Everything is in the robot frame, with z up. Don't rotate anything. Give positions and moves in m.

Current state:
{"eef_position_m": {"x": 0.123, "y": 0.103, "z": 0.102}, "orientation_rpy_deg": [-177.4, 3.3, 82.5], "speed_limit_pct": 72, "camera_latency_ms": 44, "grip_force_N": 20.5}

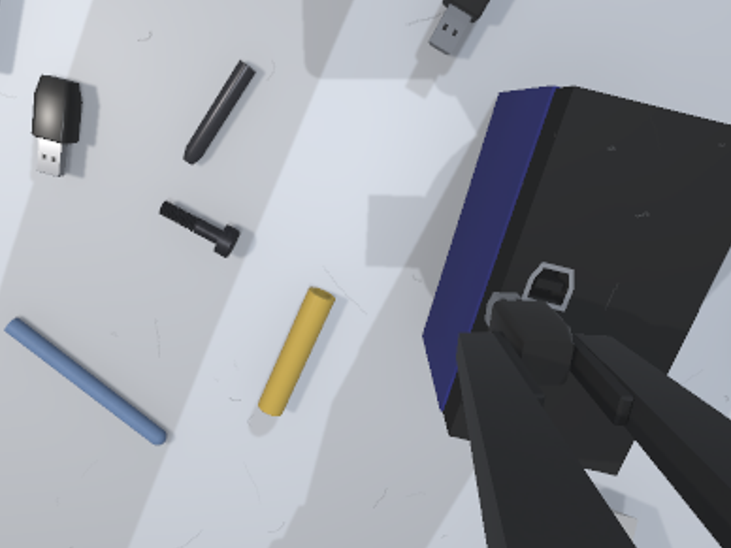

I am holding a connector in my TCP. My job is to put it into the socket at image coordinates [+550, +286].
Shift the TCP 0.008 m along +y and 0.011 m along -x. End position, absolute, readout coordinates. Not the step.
{"x": 0.112, "y": 0.111, "z": 0.102}
